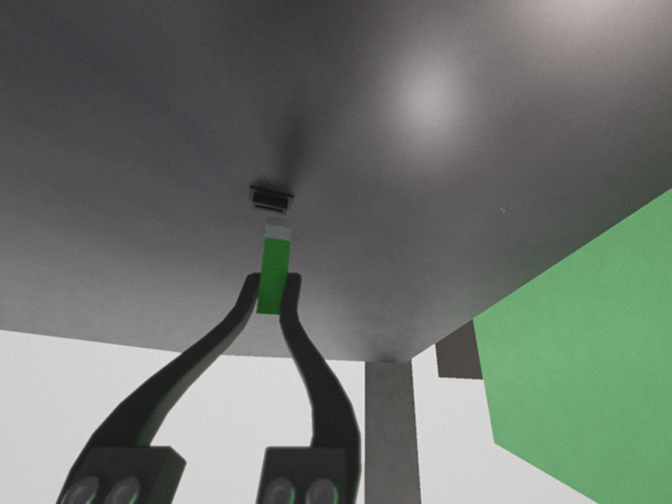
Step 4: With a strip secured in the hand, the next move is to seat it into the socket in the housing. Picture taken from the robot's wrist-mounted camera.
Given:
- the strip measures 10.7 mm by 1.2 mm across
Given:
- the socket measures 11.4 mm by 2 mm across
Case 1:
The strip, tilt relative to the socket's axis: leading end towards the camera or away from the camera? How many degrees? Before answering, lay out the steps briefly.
Leading end at (279, 218)
30 mm back along its center line: (273, 284)
If it were straight, that would be at (268, 283)
The difference has a component of 0.5 px away from the camera
At about 0.75 px/mm, that's 0.5 / 0.75 = 0.7 mm
Its back end leans asin(0.7 / 30) = 1° that way, so its leading end points towards the camera
So: towards, 1 degree

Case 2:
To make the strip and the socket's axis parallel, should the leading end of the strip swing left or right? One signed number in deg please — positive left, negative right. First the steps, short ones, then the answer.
Leading end at (279, 218)
30 mm back along its center line: (273, 284)
If it were straight, that would be at (268, 283)
The difference has a component of 4.7 px right
At about 2.6 px/mm, that's 4.7 / 2.6 = 1.8 mm
Its back end leans asin(1.8 / 30) = 3° that way, so its leading end points left
So: -3

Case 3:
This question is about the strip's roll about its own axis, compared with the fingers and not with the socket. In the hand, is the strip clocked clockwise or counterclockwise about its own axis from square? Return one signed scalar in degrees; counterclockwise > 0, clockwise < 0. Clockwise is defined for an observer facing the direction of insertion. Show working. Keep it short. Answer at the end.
Across its leading end, its midline runs from (267, 216) to (291, 220)
Square in the fingers, that would run from (267, 218) to (291, 218)
So it's rolled about 19° clockwise
So: -19

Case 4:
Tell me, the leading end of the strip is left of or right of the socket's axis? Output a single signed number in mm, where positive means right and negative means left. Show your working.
Leading end at (279, 218), socket at (269, 208)
Gap along the axis ≈ 2.4 mm
Pushed straight in, it lands at (280, 214)
Its miss has a component of 11.8 px right
Scale that way ≈ 2.36 px/mm
Offset = 11.8 / 2.36 = 5.0 mm
So: 5.0

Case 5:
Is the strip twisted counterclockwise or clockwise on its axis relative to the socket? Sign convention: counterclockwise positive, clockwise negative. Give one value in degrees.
-1

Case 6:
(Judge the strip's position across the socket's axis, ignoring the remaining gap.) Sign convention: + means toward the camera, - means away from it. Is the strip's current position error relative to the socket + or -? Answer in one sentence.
The error is -.

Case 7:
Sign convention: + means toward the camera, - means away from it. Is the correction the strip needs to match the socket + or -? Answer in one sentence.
The correction is +.
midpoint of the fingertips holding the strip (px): (275, 275)
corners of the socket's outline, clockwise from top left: (255, 204), (283, 210), (282, 212), (255, 207)
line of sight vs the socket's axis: 58 degrees
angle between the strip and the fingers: 30 degrees
